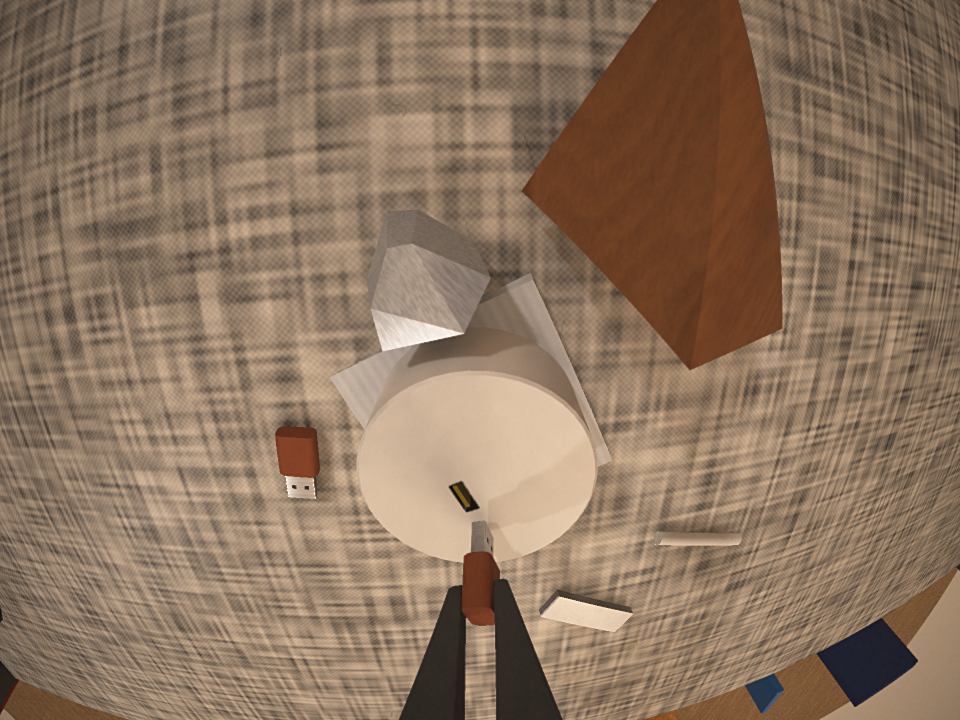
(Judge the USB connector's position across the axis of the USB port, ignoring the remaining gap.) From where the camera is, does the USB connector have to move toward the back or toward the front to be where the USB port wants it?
front

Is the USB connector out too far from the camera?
Yes

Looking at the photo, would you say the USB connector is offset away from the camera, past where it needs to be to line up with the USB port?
Yes

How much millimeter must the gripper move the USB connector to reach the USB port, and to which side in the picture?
6.3 mm to the left

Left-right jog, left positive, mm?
6.3 mm

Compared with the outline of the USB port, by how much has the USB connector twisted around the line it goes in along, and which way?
Clockwise, 13°.

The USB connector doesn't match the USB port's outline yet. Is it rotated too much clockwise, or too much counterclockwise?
It's rotated too much clockwise.

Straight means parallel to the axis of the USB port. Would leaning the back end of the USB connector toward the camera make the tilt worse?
No

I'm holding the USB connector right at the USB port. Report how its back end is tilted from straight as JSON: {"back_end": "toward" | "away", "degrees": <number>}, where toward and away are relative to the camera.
{"back_end": "away", "degrees": 15}
